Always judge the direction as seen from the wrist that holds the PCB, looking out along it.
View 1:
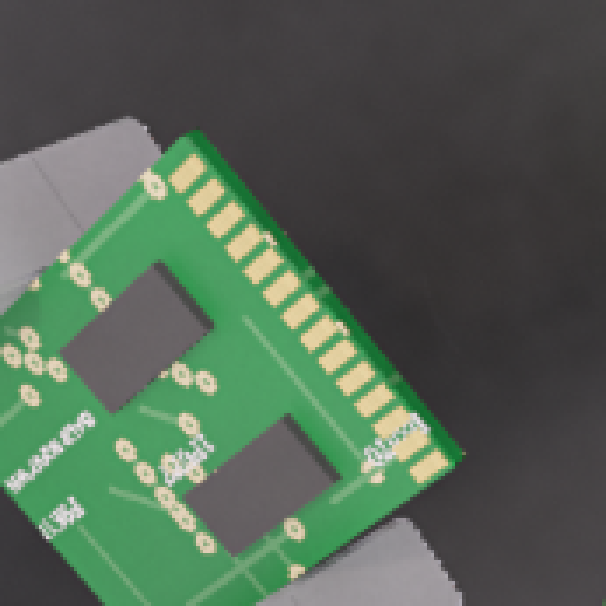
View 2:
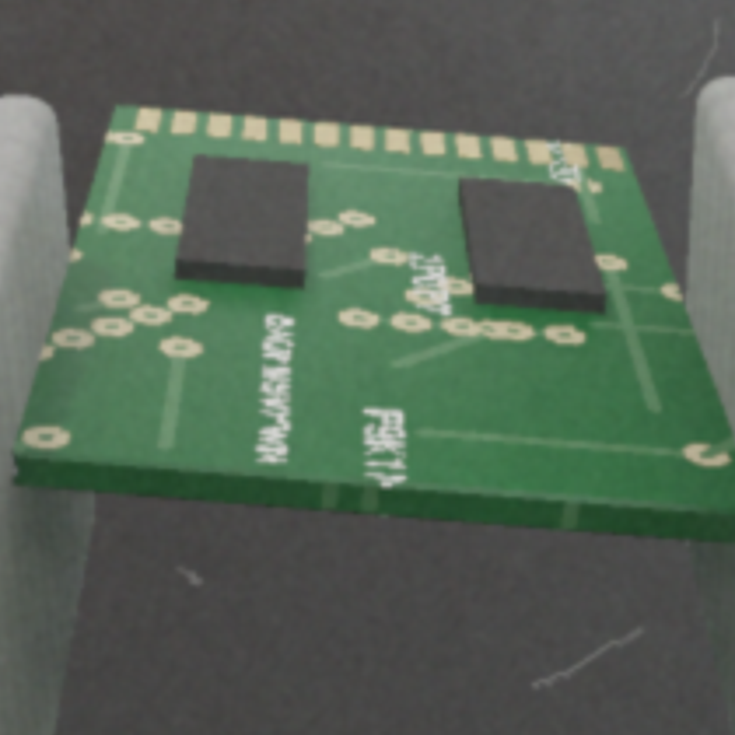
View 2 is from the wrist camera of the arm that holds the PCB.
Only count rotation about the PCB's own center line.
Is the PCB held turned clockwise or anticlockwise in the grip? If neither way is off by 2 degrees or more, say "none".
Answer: Clockwise

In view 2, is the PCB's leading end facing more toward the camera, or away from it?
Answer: Away
